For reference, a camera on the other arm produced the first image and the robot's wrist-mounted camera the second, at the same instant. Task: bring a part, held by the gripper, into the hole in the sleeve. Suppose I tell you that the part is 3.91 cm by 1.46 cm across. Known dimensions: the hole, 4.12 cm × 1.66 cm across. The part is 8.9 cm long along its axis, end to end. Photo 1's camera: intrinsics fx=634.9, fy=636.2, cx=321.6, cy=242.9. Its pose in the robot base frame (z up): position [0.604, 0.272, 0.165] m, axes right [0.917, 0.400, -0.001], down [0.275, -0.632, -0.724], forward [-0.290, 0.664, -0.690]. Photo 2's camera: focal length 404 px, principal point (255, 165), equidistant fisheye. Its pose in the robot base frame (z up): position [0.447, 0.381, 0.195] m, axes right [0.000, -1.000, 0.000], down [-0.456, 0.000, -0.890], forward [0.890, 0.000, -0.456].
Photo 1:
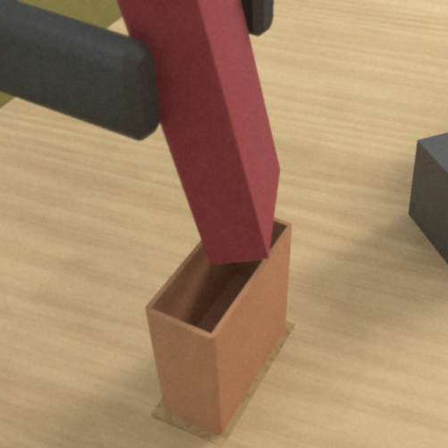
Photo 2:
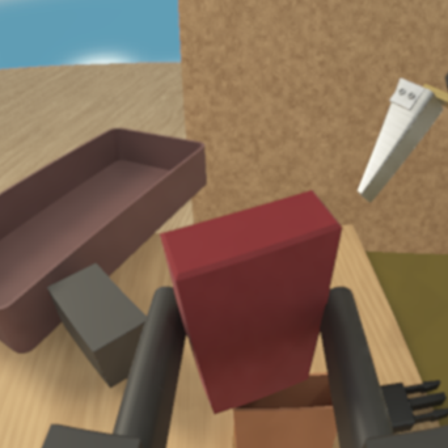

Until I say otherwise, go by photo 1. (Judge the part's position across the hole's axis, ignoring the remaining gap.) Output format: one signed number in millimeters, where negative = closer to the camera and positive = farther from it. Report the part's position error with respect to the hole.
11.4

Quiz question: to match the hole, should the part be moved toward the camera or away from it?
Toward it

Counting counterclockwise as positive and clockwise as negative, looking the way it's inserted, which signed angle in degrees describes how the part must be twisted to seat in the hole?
-22.6°

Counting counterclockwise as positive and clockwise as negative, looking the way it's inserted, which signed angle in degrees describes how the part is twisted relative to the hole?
22.6°

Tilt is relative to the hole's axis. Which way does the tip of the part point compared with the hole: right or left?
Right

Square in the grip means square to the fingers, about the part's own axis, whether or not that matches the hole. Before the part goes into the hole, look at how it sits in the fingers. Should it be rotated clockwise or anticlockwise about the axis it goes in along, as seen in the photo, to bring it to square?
It should be rotated clockwise.

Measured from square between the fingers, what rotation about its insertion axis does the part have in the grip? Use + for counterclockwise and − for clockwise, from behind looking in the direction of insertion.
22.7°

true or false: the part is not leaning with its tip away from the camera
true

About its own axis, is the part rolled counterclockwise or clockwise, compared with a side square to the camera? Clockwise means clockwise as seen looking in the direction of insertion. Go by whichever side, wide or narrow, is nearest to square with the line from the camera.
clockwise

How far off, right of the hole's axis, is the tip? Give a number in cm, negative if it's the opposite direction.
0.67
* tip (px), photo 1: (248, 216)
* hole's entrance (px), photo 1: (224, 263)
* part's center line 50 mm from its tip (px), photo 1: (196, 32)
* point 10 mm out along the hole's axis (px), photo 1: (222, 236)
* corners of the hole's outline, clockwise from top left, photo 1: (234, 206), (287, 225), (211, 333), (150, 307)
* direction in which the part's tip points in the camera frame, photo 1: [0.15, 0.77, 0.62]
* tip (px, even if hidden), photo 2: (255, 383)
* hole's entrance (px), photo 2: (288, 391)
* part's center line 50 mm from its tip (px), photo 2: (253, 319)
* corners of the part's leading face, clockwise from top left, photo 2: (205, 385), (290, 354), (304, 378), (215, 412)
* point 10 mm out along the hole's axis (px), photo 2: (289, 377)
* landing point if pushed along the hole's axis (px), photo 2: (255, 391)
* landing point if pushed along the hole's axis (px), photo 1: (248, 232)
